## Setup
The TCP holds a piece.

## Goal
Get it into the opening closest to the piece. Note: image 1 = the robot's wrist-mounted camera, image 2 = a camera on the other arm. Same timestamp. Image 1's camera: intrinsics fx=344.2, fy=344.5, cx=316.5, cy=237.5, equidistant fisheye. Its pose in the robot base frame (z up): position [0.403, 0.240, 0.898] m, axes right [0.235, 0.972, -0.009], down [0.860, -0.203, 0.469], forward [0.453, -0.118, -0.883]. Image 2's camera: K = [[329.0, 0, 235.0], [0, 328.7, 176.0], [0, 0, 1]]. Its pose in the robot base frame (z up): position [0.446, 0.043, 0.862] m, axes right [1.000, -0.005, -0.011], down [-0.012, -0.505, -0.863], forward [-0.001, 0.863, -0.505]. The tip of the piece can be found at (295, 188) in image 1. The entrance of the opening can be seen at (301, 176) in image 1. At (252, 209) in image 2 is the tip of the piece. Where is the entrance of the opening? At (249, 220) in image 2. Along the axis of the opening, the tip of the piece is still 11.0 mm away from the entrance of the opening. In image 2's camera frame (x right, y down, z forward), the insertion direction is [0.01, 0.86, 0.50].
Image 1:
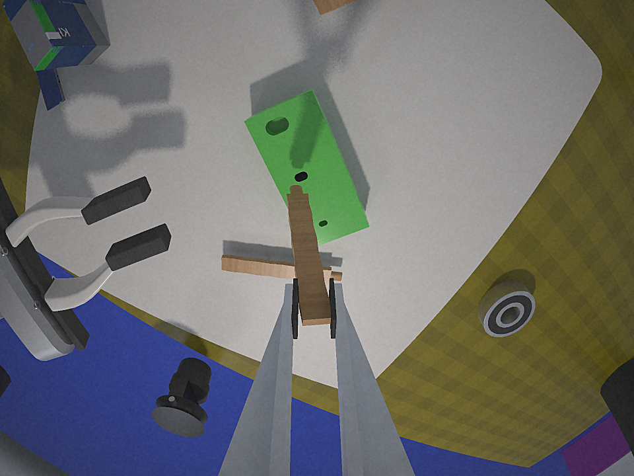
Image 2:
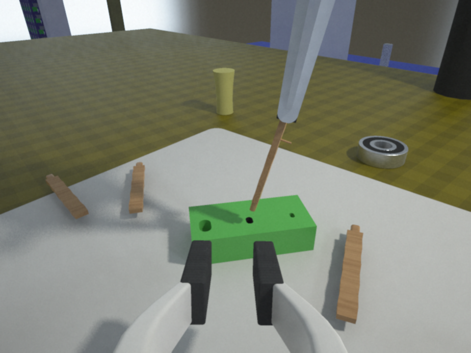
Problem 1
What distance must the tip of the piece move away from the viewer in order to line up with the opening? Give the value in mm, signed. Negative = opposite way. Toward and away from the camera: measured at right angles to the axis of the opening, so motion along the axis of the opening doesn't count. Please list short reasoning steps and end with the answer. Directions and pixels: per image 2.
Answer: Image 2: tip at (252, 209), opening at (249, 220)
Image 1: tip at (295, 188), opening at (301, 176)
Let g be the gap along the axis, d the offset away from image 2's camera, and s the offset to the right in image 2
s ≈ 2.0 mm
In image 2 it looks 7.1 mm out along the axis: 0.79 g + 0.61 d = 7.1
In image 1 it looks -1.7 mm across the axis (right is positive): 0.94 d + 0.35 s = -1.7
Solving: g = 11.0 mm, d = -2.6 mm
Final answer: 2.6
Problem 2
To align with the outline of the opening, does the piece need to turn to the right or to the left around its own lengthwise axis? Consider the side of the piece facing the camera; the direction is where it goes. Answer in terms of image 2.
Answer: right
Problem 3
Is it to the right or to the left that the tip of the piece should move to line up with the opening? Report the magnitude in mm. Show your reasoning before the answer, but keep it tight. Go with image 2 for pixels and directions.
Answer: Tip at (252, 209), opening at (249, 220)
Gap along the axis ≈ 11.0 mm
Pushed straight in, it lands at (252, 222)
Its miss has a component of 3.0 px to the right
Scale that way ≈ 1.51 px/mm
Offset = 3.0 / 1.51 = 2.0 mm
Final answer: left, 2.0 mm
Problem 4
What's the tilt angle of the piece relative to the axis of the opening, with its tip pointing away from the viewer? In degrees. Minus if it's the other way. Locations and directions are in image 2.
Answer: -6
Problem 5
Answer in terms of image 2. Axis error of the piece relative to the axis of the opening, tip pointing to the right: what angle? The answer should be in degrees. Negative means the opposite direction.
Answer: -16
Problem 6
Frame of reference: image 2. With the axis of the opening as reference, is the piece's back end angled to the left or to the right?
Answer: right
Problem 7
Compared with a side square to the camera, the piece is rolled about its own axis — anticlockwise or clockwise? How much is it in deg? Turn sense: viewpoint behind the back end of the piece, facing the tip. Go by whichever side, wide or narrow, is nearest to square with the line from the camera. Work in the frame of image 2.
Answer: Hard to tell from this view: somewhere between 11 deg clockwise and 29 deg anticlockwise. I'd look again from closer, or from another side.
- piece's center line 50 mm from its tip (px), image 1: (307, 260)
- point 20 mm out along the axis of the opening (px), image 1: (299, 189)
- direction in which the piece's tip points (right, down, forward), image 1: [-0.13, -0.67, 0.73]
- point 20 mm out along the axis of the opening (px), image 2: (249, 195)
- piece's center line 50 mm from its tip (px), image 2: (277, 137)
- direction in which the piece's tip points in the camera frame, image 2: [-0.27, 0.87, 0.41]
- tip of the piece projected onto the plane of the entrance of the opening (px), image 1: (297, 181)
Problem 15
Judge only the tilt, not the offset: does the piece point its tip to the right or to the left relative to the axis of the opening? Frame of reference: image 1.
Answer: left
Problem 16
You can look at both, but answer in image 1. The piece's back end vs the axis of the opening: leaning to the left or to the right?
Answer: right
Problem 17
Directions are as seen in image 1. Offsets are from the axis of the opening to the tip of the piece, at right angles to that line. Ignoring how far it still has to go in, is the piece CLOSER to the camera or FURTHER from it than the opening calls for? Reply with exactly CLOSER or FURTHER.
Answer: FURTHER
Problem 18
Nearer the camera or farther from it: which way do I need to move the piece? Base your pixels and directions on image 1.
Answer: Nearer the camera.
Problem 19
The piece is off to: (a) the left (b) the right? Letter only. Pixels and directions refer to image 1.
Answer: a
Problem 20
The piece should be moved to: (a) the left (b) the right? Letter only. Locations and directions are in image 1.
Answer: b
